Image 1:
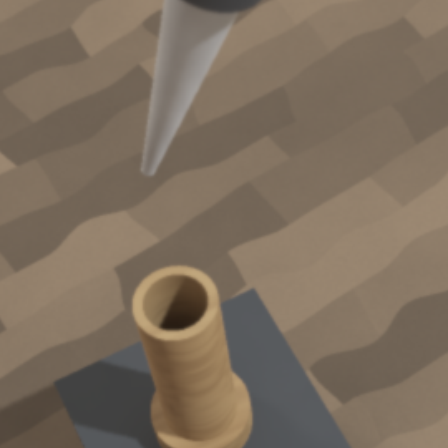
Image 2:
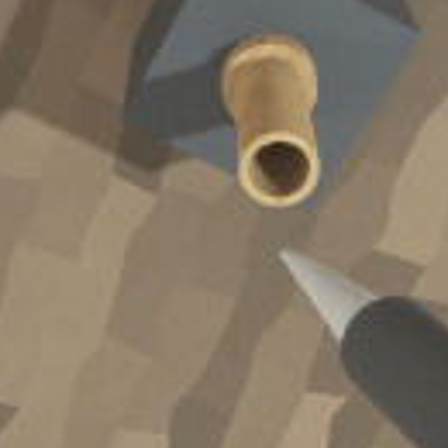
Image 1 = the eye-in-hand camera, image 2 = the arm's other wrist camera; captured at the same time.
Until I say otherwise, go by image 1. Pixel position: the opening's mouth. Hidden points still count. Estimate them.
(175, 302)
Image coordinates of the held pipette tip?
(148, 170)
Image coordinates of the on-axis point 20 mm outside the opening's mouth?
(154, 214)
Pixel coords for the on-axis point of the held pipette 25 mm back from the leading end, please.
(196, 19)
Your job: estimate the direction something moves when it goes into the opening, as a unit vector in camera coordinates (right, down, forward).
[-0.01, 0.54, 0.84]
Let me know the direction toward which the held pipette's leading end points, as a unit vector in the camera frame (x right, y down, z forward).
[-0.32, 0.50, 0.80]
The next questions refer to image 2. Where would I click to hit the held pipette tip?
(286, 253)
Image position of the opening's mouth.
(279, 169)
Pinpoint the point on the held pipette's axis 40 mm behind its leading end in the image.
(421, 375)
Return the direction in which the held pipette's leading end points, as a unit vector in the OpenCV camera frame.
[-0.27, -0.28, 0.92]
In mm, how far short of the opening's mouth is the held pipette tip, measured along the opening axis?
27.3 mm
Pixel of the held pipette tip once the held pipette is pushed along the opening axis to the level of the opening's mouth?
(276, 163)
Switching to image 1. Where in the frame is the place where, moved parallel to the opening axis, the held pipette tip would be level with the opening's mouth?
(177, 296)
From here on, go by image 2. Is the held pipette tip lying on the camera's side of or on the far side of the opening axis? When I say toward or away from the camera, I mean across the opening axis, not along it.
camera's side
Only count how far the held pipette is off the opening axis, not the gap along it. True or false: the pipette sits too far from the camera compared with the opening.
False
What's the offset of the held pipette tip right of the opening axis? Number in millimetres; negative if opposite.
-0.3
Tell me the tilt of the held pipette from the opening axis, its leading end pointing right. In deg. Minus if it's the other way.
-17
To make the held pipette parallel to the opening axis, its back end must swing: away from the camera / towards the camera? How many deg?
away, 8°
